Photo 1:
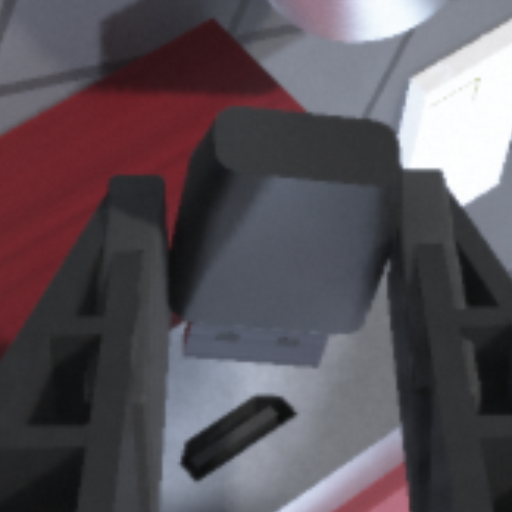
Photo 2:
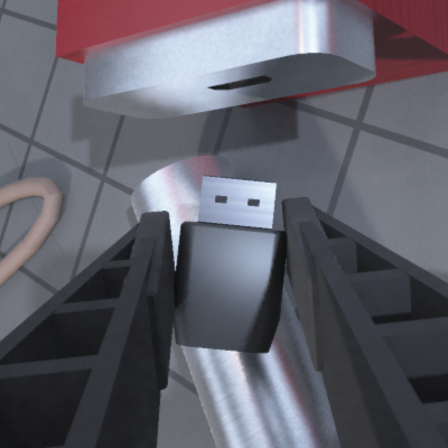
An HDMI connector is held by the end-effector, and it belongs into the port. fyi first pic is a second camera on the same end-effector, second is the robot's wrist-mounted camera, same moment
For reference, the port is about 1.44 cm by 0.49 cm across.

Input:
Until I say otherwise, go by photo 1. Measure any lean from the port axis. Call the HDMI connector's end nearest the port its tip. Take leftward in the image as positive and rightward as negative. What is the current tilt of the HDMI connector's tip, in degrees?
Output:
6°
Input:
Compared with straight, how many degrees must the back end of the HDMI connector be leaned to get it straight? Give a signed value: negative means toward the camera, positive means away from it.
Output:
-5°
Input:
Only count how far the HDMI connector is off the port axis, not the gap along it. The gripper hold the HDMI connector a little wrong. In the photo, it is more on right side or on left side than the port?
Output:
Right side
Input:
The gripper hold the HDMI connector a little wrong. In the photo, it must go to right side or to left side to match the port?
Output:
Left side
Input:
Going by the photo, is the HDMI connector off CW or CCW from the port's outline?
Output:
It's off 38° CW.
